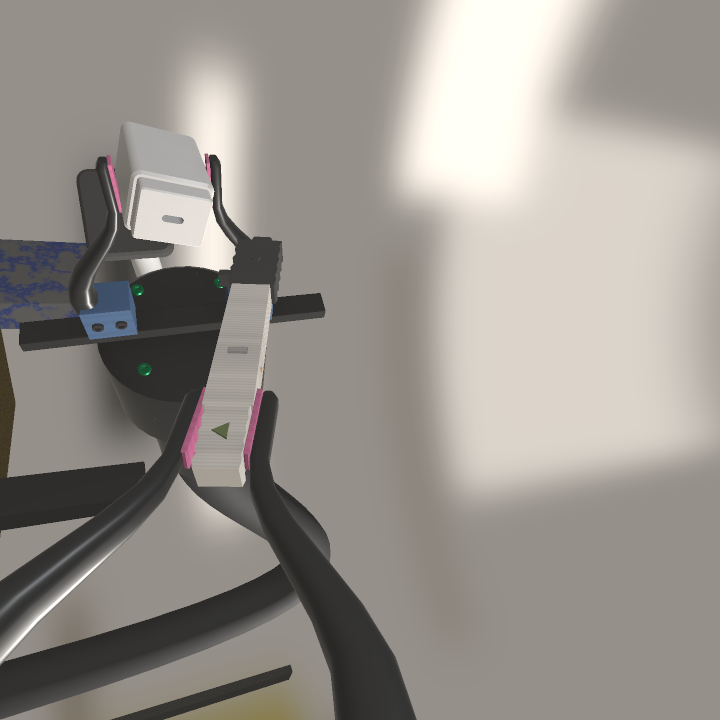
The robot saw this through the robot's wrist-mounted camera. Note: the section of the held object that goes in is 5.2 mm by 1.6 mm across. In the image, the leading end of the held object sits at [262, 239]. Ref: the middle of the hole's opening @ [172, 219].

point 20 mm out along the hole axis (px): [184, 262]
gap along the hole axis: 20.5 mm
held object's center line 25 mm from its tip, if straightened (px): [289, 300]
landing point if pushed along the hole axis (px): [244, 198]
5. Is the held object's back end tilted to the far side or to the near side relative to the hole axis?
near side
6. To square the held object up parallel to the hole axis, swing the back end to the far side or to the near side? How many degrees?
3° to the far side
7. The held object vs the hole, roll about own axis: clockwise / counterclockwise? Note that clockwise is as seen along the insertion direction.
counterclockwise
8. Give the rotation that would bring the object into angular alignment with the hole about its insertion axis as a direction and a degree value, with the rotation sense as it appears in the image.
clockwise 22 deg
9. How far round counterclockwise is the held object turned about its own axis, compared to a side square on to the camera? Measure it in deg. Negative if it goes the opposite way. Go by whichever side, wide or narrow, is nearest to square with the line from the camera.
13
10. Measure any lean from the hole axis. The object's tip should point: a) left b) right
a
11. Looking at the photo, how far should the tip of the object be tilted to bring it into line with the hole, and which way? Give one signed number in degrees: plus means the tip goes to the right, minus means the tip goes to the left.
-20°
